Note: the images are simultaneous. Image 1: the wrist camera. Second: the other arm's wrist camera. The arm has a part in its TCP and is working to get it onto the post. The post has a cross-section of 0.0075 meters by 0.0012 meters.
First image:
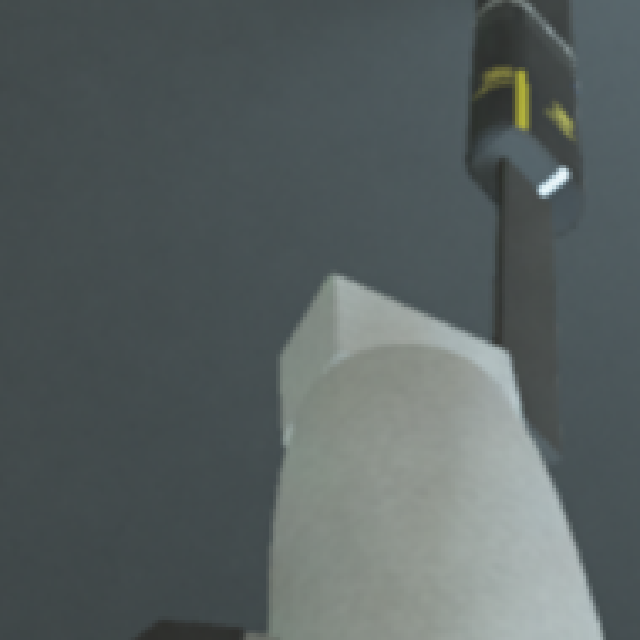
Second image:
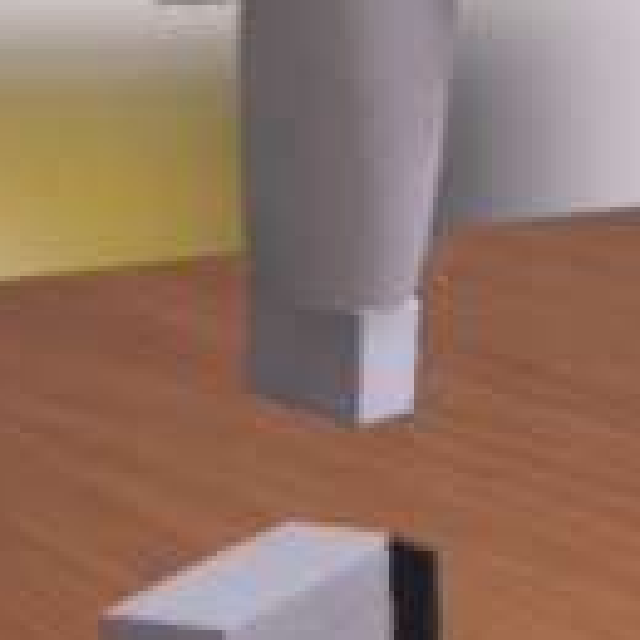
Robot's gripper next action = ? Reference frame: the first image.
Swing the part's rear end 7.3° to the left and 3.9° nearer to the camera, pivoting on its leading end. Twist it 18.3° clockwise, as seen from its rear end. Move the part 10 mm to the right and 11 mm further from the camera. Then slide it straight on.
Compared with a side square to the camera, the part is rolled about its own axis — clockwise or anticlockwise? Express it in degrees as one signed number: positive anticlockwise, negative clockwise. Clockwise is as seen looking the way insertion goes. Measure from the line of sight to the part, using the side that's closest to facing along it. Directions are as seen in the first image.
-36.0
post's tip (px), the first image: [526, 430]
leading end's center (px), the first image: [393, 356]
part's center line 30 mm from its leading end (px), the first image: [429, 617]
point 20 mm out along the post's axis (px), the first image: [526, 569]
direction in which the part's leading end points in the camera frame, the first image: [-0.01, -0.50, 0.86]
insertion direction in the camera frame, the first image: [0.12, -0.44, 0.89]
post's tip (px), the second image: [411, 543]
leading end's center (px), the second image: [327, 400]
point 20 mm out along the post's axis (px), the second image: [401, 326]
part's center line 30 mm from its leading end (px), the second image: [343, 78]
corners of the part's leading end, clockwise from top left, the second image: [240, 388], [298, 372], [414, 411], [357, 429]
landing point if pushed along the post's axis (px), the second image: [333, 508]
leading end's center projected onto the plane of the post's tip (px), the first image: [401, 293]
